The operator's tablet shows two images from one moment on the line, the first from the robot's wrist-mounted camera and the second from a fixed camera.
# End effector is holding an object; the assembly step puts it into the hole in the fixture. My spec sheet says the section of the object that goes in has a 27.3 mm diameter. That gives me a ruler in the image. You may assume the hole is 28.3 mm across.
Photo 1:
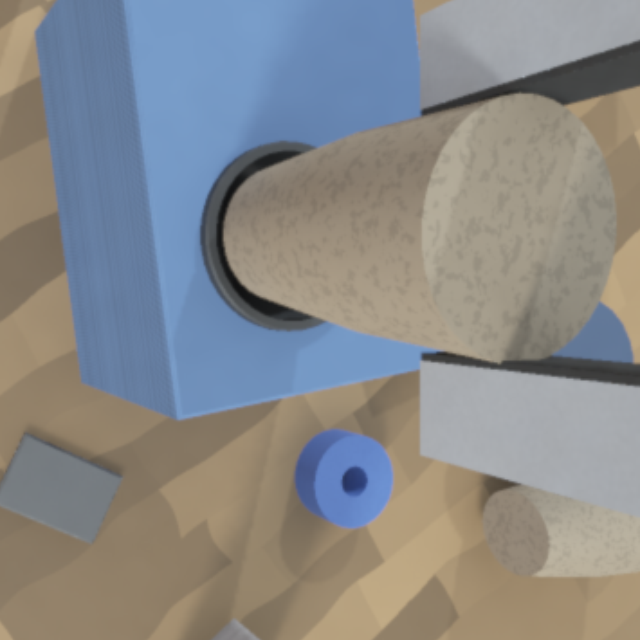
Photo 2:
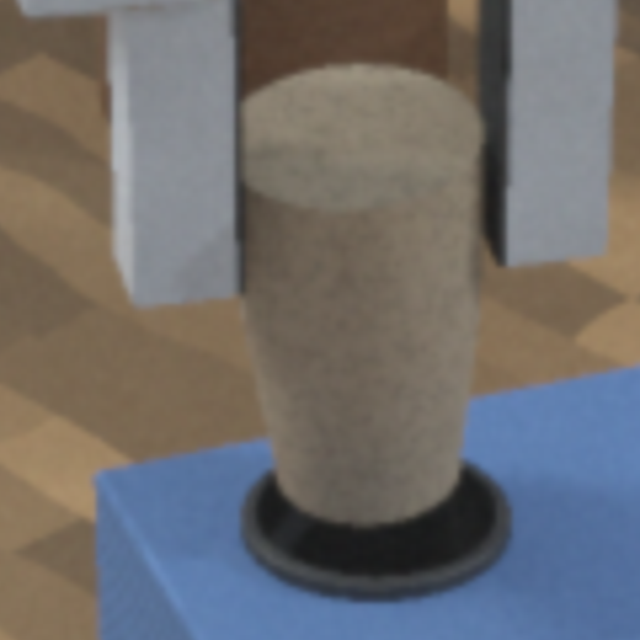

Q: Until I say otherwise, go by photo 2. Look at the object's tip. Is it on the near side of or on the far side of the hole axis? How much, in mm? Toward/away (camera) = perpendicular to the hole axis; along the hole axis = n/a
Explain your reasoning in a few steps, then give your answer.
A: Photo 2: tip at (368, 468), hole at (375, 510)
Photo 1: tip at (281, 233), hole at (293, 236)
Let g be the gap along the axis, d the offset away from photo 2's camera, and s the offset to the right in photo 2
s ≈ -0.9 mm
In photo 2 it looks 4.8 mm out along the axis: 0.84 g + 0.54 d = 4.8
In photo 1 it looks -1.7 mm out along the axis: 0.53 g - 0.8 d + 0.29 s = -1.7
Solving: g = 3.2 mm, d = 3.9 mm
So: 3.9 mm to the far side
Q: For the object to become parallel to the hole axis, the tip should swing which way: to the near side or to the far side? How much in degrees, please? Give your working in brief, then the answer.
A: Tip at (368, 468)
30 mm back along its center line: (358, 252)
If it were straight, that would be at (370, 240)
The difference has a component of 10.3 px to the near side
At about 4.47 px/mm, that's 10.3 / 4.47 = 2.3 mm
Its back end leans asin(2.3 / 30) = 4° that way, so its tip points to the far side
So: 4 degrees to the near side
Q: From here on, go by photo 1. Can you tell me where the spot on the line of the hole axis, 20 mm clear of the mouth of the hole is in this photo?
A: (368, 226)
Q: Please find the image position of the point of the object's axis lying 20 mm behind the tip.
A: (366, 232)
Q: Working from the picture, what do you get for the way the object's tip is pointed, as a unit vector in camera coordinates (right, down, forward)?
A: [-0.39, -0.06, 0.92]
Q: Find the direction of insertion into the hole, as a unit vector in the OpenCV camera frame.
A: [-0.33, 0.00, 0.94]
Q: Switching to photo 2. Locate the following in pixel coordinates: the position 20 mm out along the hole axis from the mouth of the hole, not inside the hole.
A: (376, 360)
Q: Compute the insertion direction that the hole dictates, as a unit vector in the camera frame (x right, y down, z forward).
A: [0.01, 0.76, 0.65]
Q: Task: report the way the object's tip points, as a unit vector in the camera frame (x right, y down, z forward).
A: [0.05, 0.71, 0.70]
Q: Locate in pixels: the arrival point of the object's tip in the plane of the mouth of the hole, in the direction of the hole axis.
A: (368, 492)
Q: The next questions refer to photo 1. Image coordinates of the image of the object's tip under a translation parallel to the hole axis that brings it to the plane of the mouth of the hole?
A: (271, 235)
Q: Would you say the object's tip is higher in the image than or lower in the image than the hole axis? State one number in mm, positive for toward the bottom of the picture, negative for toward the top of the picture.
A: -0.6
